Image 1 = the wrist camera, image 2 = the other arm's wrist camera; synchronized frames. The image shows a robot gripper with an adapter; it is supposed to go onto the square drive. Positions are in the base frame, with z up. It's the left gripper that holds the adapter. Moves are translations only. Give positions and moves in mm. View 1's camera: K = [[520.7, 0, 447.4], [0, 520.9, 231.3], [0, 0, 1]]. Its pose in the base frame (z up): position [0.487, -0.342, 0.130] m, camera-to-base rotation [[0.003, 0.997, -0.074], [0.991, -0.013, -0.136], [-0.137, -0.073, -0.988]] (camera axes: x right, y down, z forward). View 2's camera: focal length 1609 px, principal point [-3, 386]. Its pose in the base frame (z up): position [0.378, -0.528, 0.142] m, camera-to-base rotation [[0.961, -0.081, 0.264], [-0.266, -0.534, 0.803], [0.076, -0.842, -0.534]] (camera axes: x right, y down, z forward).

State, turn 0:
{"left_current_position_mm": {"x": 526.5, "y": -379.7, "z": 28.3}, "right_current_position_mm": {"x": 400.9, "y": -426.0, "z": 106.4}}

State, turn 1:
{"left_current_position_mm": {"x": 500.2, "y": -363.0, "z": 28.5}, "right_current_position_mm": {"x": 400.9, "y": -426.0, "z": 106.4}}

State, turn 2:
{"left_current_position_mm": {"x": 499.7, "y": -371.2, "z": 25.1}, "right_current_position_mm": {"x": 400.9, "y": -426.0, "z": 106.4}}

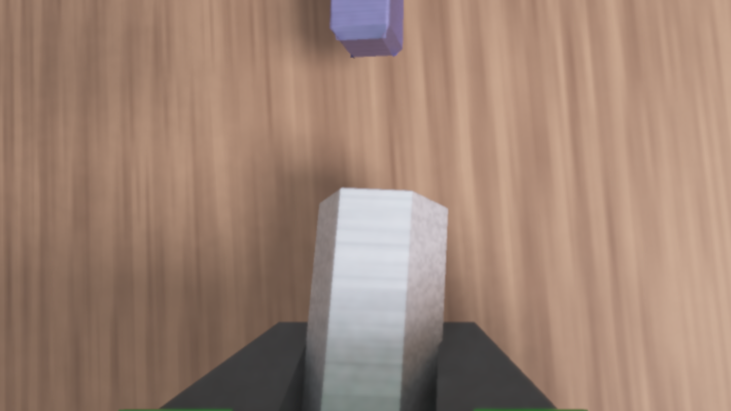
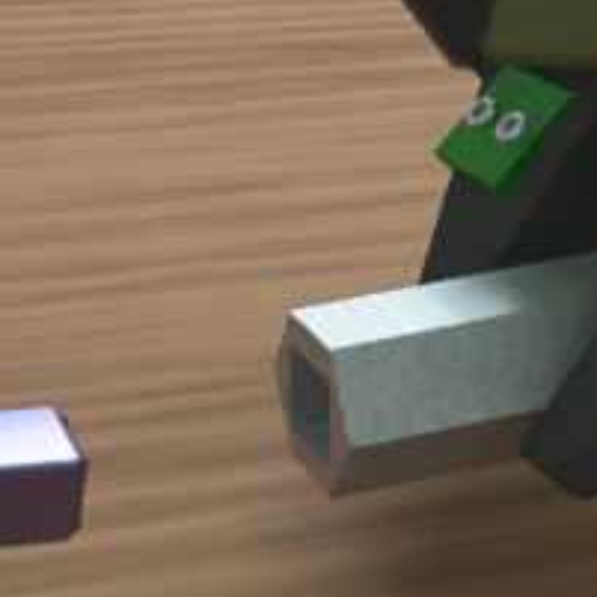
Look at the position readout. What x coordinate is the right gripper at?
400.9

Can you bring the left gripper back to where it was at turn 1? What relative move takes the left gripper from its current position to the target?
{"x": 0.5, "y": 8.2, "z": 3.4}
